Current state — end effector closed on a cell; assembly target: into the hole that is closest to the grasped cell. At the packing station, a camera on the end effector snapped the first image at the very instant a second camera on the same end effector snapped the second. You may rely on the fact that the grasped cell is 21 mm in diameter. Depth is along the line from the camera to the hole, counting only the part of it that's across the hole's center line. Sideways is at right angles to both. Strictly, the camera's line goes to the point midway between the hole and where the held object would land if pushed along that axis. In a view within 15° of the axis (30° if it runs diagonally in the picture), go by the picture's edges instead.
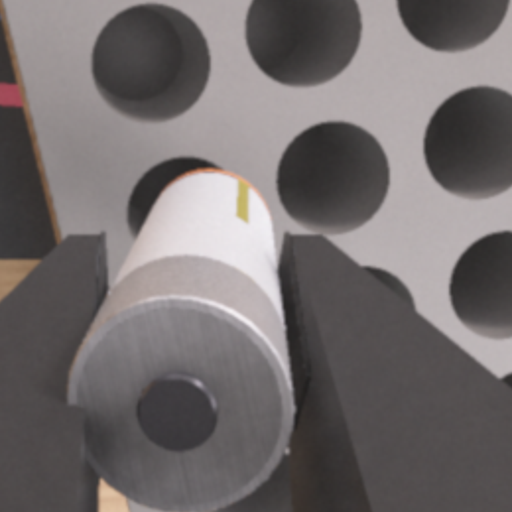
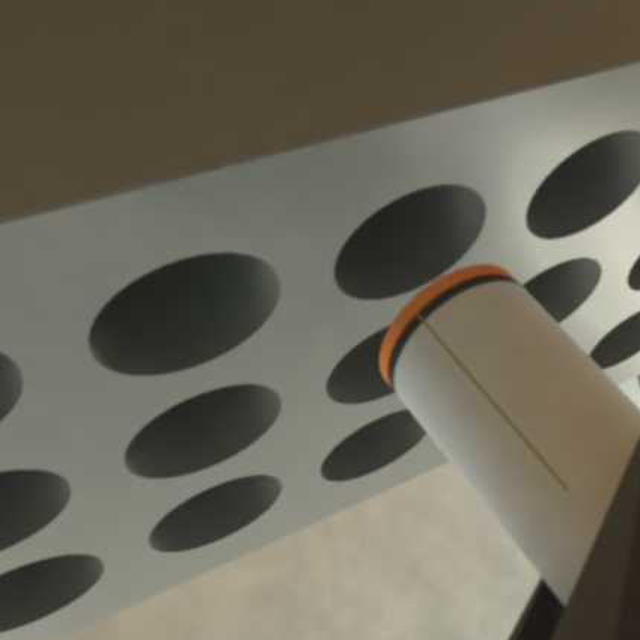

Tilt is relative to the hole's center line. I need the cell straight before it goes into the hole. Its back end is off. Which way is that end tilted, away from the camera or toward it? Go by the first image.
Toward the camera.
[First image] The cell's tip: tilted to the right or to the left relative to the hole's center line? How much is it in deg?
9.4° right
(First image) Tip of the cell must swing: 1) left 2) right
1
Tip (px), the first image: (210, 228)
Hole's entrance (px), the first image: (185, 214)
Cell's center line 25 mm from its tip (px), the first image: (203, 269)
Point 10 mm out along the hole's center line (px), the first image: (192, 227)
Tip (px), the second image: (449, 328)
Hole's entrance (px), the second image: (412, 244)
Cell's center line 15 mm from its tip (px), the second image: (517, 405)
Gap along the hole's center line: 12 mm
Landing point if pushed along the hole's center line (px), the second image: (406, 259)
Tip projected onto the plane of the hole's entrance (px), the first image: (200, 213)
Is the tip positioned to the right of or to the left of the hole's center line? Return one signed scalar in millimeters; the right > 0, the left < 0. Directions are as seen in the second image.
-2
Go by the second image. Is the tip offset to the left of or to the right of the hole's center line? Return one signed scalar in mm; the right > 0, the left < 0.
-2
